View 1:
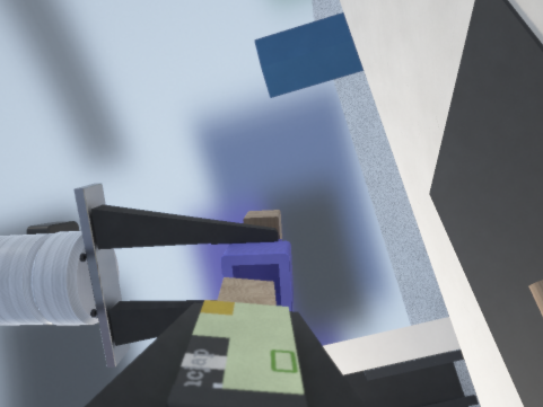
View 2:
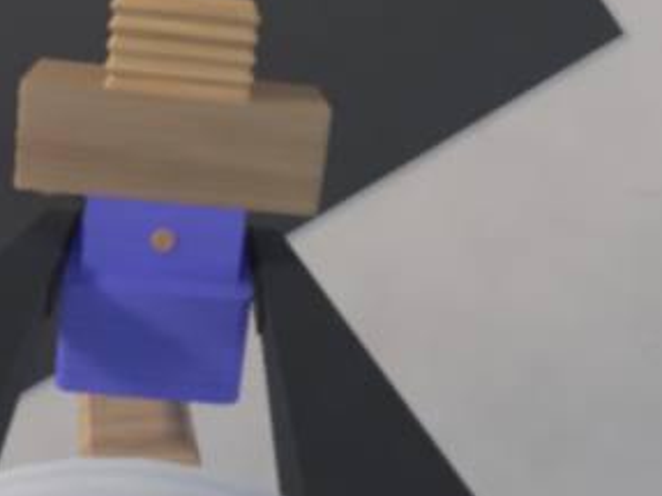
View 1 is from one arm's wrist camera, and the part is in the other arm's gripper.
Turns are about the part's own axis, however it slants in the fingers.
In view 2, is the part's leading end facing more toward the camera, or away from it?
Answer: away

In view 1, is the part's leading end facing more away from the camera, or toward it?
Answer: toward
